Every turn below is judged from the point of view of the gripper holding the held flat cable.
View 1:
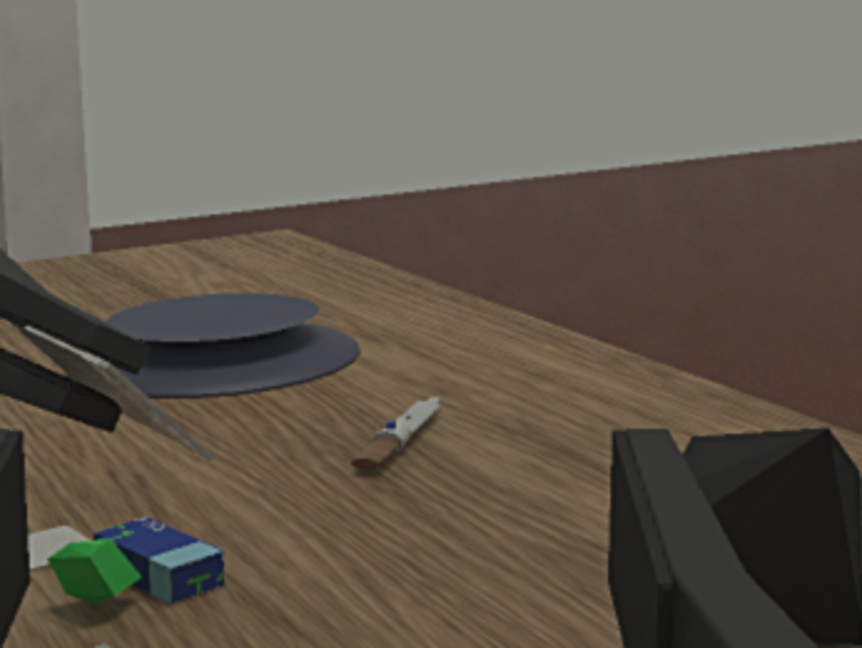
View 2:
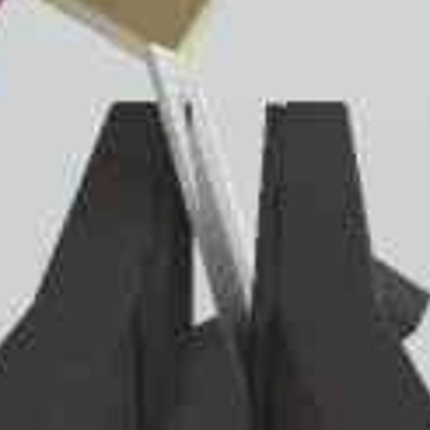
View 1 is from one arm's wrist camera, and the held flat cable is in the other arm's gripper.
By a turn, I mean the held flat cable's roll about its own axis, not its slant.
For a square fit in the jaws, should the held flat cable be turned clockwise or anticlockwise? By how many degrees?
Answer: Clockwise, 17 degrees

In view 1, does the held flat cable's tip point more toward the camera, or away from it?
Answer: Toward

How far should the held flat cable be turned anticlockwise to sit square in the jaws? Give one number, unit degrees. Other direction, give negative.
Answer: -17
